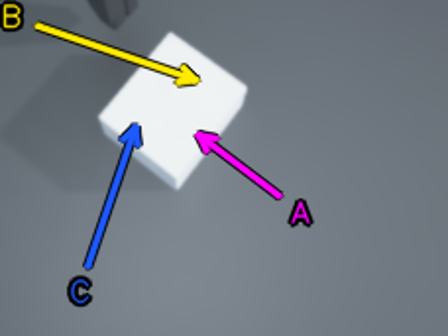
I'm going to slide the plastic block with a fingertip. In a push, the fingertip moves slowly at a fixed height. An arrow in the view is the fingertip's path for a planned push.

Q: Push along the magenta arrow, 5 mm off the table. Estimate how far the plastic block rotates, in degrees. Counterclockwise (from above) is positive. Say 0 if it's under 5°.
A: 0
